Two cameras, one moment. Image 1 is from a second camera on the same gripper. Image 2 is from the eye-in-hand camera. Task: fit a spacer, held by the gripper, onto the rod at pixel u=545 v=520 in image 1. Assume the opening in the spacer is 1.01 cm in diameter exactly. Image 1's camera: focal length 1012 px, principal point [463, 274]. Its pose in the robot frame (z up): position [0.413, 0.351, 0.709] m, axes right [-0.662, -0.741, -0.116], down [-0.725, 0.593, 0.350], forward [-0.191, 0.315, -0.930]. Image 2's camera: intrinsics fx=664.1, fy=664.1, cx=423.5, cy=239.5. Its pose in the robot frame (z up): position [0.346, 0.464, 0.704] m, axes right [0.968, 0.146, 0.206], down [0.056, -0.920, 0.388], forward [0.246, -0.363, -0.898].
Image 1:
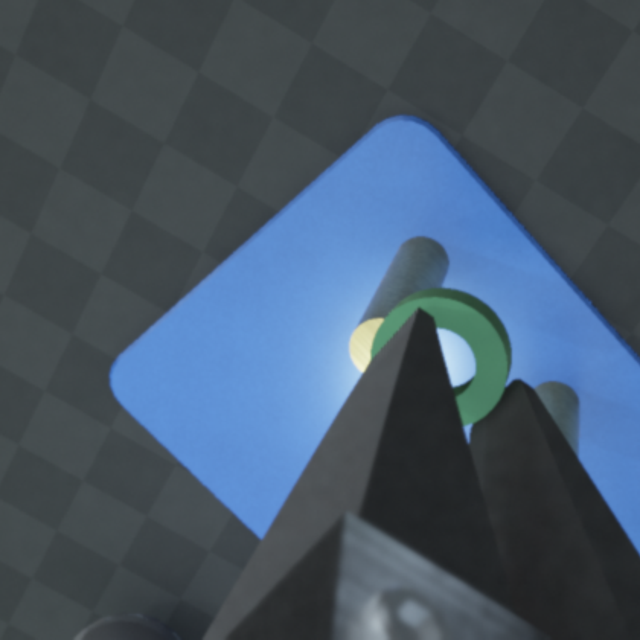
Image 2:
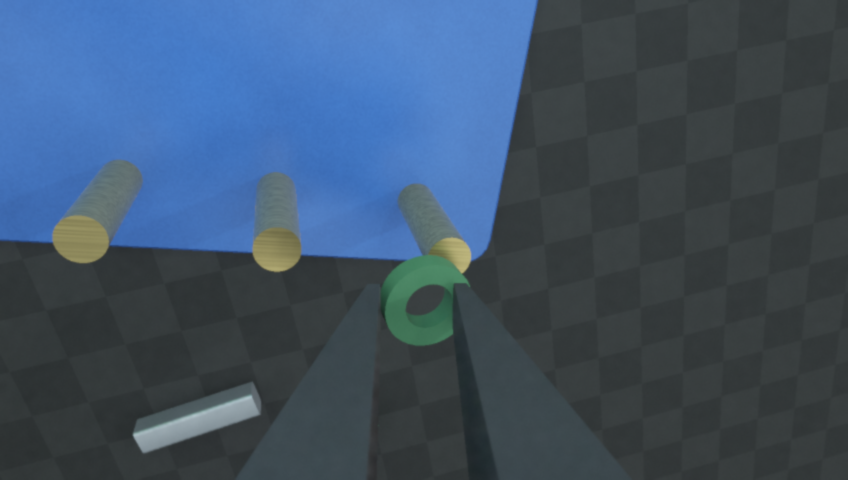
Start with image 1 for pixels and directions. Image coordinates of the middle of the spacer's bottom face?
[445, 352]

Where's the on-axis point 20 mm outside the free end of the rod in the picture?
[539, 610]

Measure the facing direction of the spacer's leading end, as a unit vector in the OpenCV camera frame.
[0.18, -0.26, 0.95]

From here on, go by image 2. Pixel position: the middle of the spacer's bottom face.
[421, 294]

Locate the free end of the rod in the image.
[277, 249]

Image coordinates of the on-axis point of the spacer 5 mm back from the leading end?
[429, 306]

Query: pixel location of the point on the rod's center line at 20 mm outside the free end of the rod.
[278, 296]

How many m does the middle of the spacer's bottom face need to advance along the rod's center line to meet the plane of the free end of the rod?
0.0022 m

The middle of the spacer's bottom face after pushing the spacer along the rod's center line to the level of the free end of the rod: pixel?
[419, 289]

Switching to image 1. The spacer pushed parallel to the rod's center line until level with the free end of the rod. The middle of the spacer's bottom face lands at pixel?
[447, 345]

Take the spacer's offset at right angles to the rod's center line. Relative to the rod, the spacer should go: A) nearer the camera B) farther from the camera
B

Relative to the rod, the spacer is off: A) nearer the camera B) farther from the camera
A

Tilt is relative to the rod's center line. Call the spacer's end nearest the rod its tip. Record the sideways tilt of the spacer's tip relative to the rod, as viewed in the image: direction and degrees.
Right, 4°

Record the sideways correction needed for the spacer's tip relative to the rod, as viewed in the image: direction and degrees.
Left, 4°

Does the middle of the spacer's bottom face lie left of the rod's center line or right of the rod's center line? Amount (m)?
0.0180 m left

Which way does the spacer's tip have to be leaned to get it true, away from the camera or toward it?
Toward

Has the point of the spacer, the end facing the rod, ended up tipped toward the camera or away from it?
Away from it

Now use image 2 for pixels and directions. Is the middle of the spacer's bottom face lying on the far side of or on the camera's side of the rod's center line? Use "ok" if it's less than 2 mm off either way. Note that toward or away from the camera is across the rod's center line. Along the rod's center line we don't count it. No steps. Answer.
far side

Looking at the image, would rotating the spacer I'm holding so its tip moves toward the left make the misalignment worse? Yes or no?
Yes
